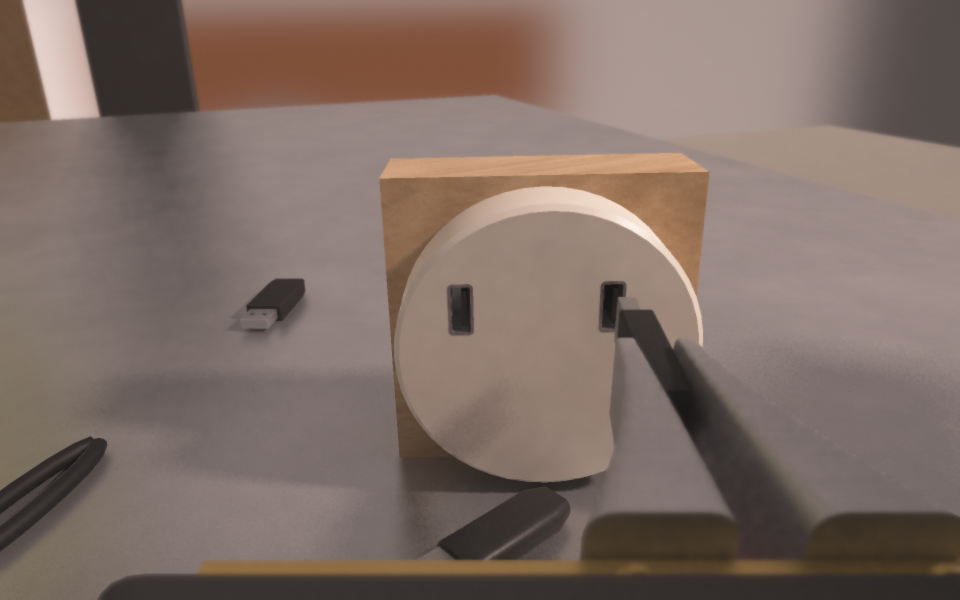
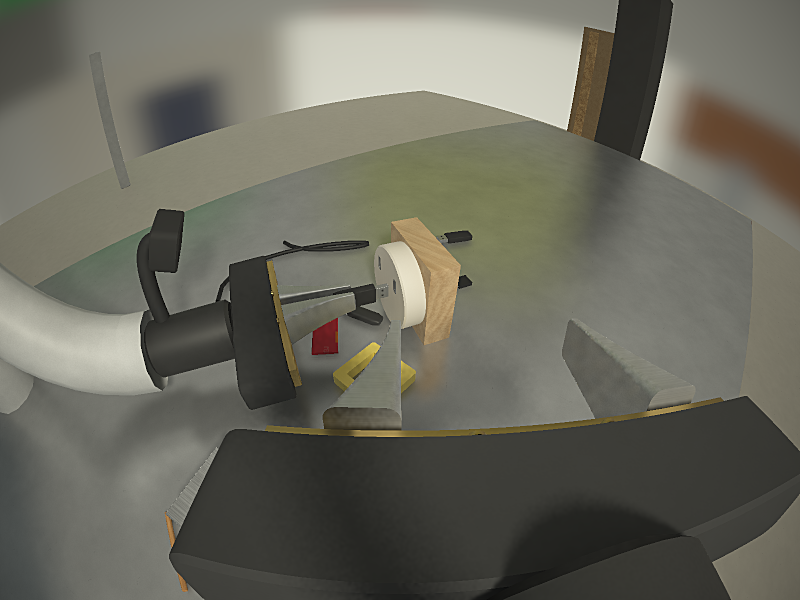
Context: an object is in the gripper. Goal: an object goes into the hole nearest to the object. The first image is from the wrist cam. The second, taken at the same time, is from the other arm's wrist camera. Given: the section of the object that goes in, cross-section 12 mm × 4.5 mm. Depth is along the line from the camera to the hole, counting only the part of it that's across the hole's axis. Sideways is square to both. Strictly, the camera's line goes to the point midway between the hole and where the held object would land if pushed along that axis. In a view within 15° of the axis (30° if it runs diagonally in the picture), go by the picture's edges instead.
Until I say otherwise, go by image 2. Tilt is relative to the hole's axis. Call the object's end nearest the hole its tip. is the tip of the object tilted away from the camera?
no

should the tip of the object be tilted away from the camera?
yes

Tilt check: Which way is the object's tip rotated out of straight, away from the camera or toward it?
The tip is rotated 2° toward the camera.

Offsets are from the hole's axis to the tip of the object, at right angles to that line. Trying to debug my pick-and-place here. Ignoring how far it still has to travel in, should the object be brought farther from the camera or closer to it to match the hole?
Farther

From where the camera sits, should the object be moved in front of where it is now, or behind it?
behind

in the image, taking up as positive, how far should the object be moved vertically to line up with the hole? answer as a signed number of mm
+2 mm

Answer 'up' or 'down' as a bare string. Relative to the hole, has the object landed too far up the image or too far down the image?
down
